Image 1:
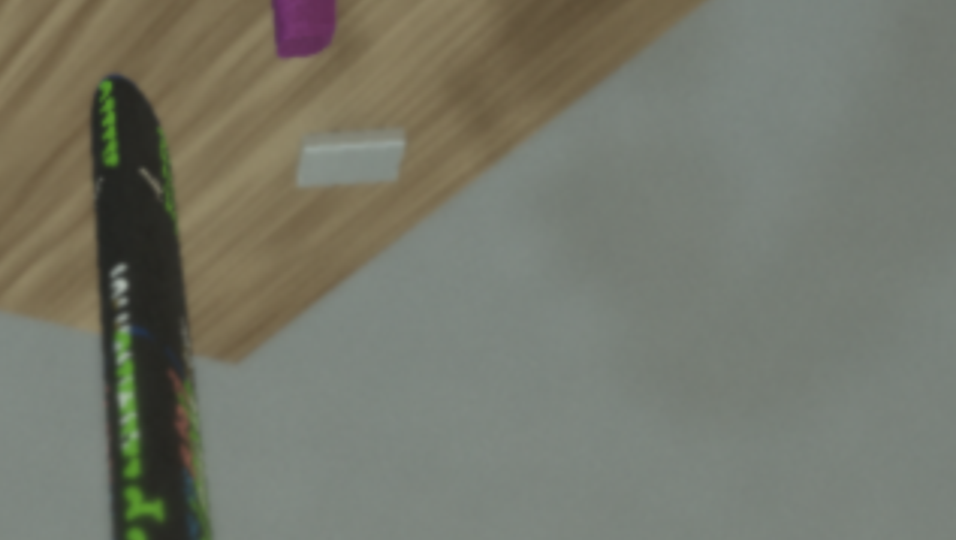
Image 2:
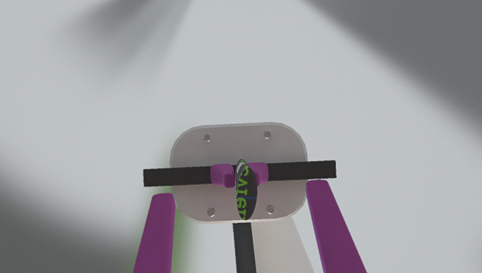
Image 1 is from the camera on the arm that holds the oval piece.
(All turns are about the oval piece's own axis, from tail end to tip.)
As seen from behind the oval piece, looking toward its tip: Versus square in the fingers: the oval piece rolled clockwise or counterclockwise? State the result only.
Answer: Counterclockwise
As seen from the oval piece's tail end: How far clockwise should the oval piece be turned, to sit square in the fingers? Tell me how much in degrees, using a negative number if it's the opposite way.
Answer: 6.5
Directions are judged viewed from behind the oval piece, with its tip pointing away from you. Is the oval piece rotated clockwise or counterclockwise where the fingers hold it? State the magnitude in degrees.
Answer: Counterclockwise, 6.5°
